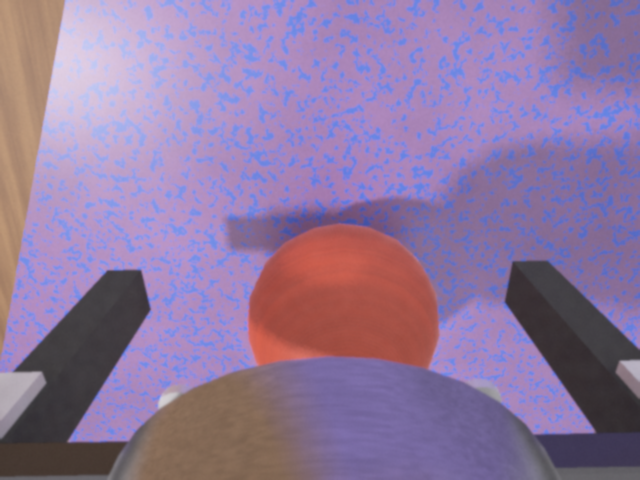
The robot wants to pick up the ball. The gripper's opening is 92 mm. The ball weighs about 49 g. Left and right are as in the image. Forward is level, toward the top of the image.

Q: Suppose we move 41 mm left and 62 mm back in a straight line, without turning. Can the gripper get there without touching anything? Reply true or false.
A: false
